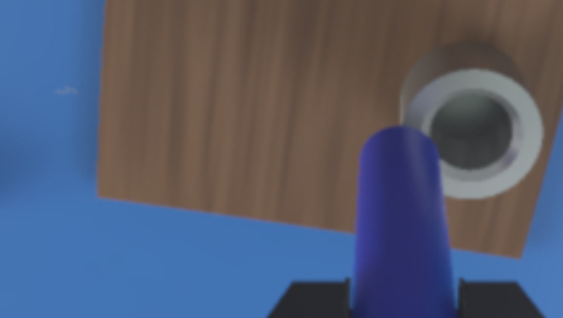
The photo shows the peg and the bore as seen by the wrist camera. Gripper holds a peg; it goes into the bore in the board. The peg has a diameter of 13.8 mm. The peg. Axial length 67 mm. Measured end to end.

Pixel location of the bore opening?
[472, 136]
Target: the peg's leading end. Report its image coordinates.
[399, 162]
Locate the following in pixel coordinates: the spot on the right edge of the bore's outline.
[514, 131]
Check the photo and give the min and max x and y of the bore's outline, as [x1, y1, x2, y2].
[429, 96, 514, 174]
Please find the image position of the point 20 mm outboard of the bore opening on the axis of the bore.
[482, 186]
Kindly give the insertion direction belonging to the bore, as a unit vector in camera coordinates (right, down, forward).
[0.00, -0.55, 0.83]
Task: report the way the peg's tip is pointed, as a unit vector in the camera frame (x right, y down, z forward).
[0.00, -0.55, 0.83]
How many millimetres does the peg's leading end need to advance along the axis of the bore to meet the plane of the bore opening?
3.7 mm
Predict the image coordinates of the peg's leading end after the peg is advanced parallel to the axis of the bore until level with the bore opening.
[399, 153]
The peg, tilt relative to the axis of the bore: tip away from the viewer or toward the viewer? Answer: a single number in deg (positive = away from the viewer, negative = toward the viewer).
0
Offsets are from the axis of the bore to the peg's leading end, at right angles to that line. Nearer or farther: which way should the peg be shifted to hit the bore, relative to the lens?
Nearer
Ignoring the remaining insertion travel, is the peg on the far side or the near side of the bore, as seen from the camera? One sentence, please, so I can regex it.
It is on the far side.
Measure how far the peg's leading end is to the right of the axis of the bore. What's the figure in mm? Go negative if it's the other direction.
-13.1
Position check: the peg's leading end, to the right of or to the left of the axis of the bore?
left
